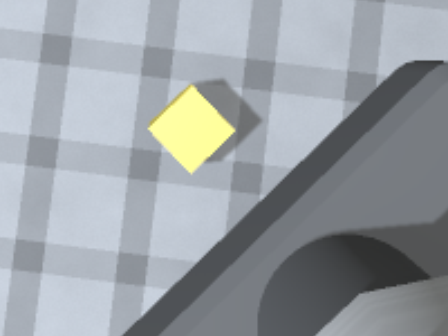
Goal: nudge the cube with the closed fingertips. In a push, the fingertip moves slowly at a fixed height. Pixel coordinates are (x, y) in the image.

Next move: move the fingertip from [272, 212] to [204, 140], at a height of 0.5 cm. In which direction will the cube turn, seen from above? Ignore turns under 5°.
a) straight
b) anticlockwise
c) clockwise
a
